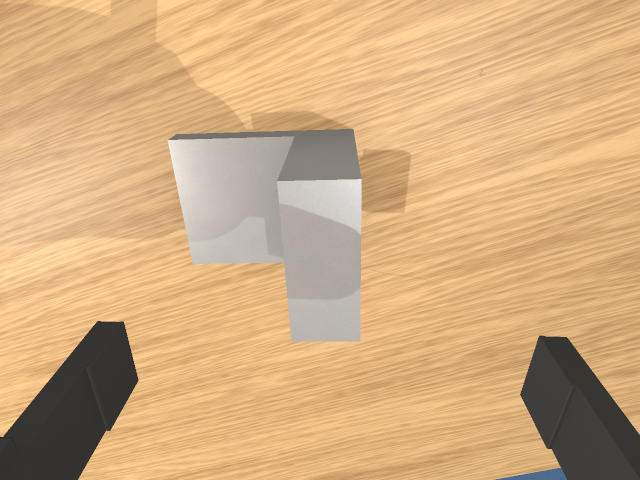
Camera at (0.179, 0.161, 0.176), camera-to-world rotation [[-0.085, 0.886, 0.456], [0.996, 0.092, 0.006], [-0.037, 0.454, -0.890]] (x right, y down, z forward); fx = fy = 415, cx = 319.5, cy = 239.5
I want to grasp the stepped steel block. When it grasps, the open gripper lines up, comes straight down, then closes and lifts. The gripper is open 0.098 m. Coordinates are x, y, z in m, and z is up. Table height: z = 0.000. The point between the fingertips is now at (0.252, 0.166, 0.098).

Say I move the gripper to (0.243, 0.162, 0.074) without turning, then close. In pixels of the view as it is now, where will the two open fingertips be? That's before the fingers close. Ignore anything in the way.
(151, 270) and (489, 281)

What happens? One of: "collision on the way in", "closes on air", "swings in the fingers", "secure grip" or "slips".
closes on air
